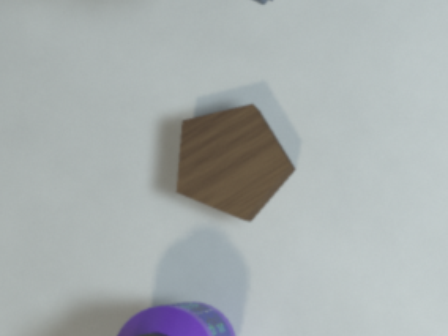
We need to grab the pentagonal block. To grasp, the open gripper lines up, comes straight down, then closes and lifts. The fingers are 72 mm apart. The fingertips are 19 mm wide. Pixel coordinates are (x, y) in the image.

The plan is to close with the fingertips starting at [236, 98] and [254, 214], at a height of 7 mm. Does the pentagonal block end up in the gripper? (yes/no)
no
